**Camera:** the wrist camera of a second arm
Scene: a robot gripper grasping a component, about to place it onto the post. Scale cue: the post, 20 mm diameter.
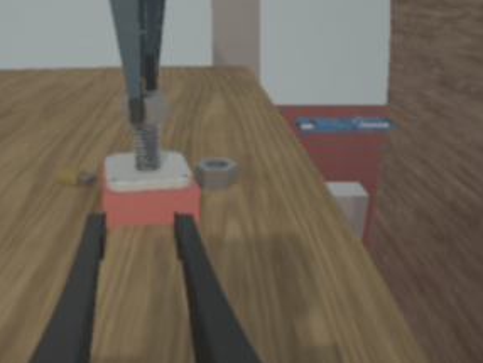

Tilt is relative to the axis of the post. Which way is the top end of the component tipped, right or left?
It's tipped left.
